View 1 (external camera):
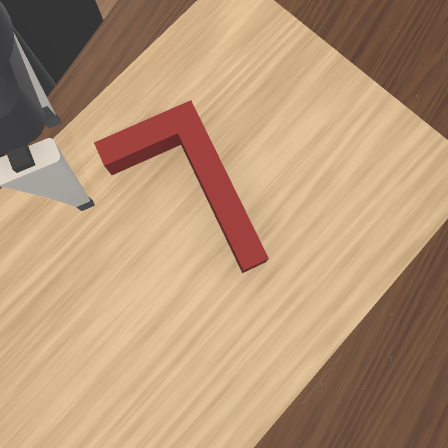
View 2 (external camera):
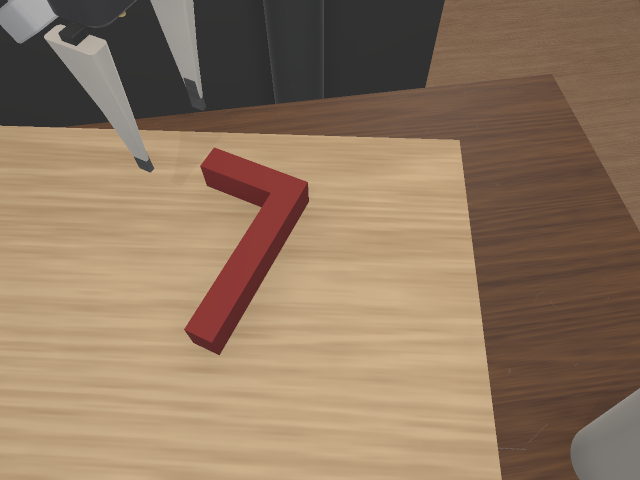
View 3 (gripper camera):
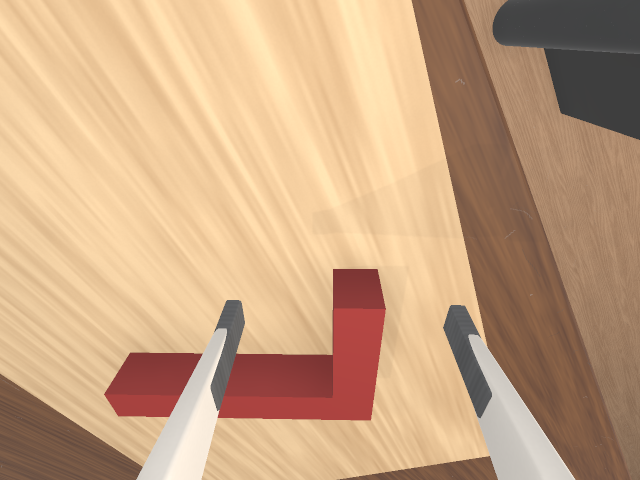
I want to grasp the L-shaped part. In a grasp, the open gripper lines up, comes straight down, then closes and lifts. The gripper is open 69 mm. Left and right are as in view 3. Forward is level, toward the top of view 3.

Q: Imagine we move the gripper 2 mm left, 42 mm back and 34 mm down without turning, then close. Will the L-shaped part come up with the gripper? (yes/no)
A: yes
